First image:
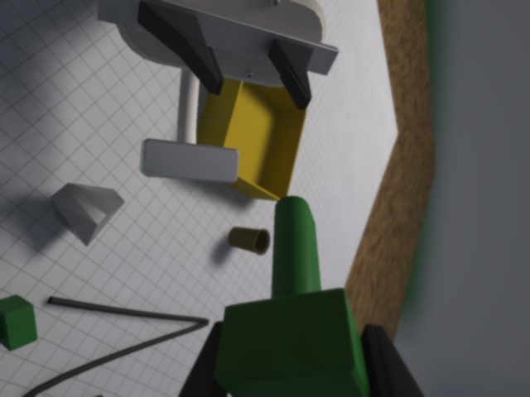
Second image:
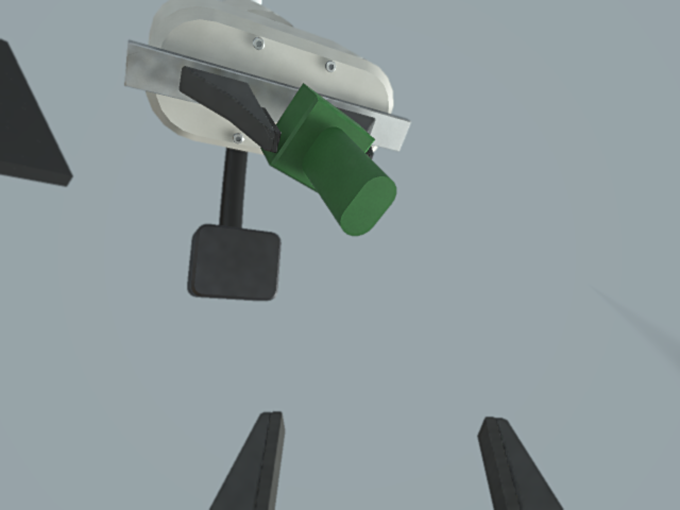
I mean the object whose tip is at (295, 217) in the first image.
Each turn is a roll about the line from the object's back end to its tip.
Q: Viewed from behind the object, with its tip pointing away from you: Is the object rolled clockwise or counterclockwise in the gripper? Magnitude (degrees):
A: 19° counterclockwise
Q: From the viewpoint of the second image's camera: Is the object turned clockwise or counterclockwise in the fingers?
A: Clockwise
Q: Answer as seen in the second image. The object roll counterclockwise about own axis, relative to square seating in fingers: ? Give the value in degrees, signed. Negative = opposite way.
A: -19
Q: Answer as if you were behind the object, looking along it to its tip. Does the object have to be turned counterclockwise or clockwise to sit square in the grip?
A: Clockwise
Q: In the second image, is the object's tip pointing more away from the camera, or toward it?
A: Toward
